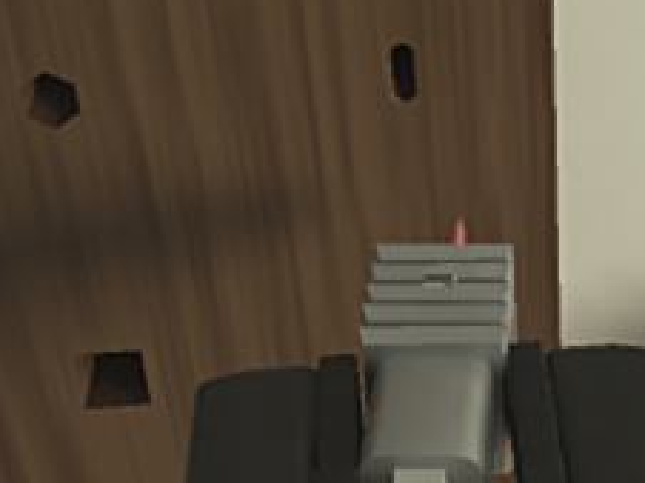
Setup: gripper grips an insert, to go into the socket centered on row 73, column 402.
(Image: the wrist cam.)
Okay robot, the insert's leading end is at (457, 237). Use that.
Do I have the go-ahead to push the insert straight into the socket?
Not yet. Tilt the insert's rear end 7 degrees right and 2 degrees away from the camera, pivoting on its tip. Move the insert 3.0 mm left and 9.6 mm toward the camera. Then slide it straight in.
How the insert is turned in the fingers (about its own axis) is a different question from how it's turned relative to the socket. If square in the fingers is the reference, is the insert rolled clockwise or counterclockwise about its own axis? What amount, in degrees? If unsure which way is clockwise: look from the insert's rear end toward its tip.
0 degrees
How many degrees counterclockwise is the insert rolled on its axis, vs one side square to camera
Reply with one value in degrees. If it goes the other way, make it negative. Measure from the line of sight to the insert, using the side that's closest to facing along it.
9
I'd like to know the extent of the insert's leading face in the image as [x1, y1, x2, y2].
[450, 219, 463, 255]
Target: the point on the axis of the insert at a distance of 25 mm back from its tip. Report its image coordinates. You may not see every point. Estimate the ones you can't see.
(431, 446)
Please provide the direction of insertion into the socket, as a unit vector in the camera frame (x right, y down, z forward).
[-0.05, -0.56, 0.82]
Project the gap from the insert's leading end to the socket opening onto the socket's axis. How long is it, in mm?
8.5 mm
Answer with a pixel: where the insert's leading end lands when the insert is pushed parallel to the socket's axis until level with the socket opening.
(451, 179)
